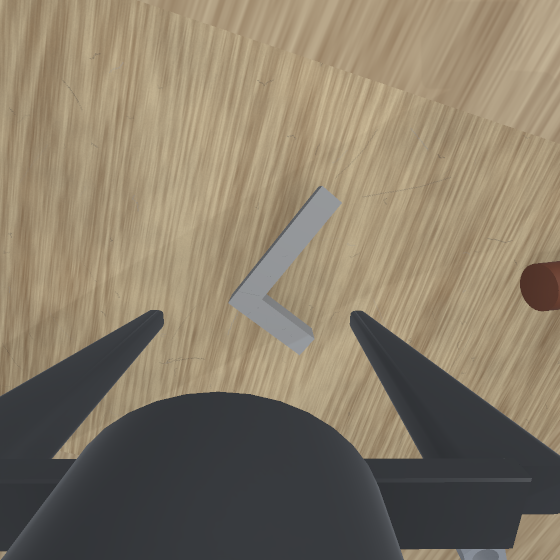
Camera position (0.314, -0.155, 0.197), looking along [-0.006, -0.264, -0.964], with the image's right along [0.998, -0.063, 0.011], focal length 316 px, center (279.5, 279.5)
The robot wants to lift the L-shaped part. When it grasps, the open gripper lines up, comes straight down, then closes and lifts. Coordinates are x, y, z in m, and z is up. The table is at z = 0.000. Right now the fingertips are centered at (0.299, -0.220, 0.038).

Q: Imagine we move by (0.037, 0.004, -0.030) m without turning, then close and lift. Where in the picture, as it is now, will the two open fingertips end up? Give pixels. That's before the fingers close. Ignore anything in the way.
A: (237, 289) and (397, 290)

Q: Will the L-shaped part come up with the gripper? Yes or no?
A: No

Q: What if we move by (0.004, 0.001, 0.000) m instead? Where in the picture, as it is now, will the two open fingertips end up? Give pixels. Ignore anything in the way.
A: (169, 316) and (356, 317)

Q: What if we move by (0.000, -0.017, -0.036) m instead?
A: (186, 320) and (338, 321)
